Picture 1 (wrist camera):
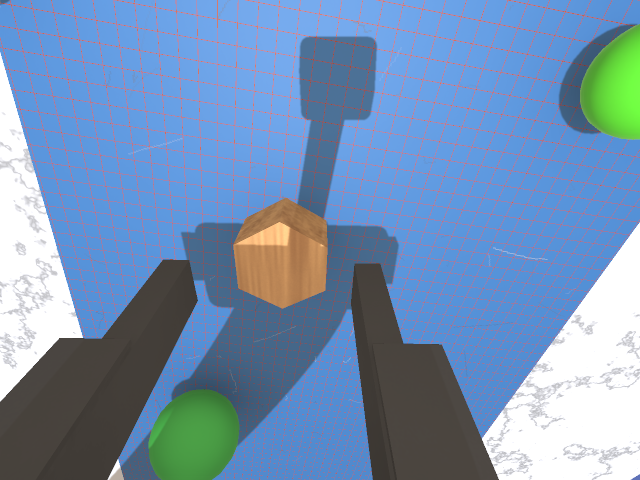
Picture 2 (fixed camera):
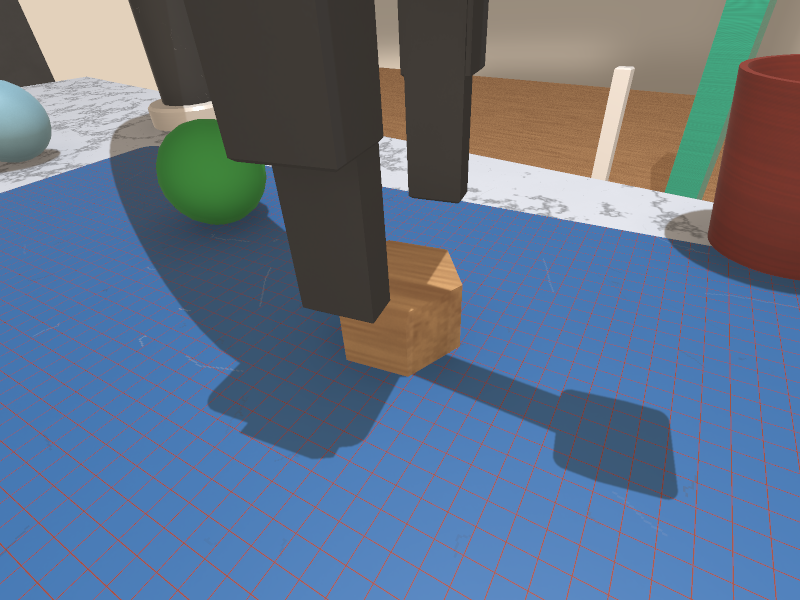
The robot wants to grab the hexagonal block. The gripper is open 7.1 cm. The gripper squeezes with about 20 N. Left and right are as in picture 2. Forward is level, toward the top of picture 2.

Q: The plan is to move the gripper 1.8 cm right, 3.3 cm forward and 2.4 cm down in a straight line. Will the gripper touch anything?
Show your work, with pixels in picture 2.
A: Path of the gripper's tip: [401, 241] to [443, 252]
Height above the table: 4.1 cm to 1.7 cm
After 2.4 cm, a finger hits the hexagonal block at [404, 315].
Answer: Yes
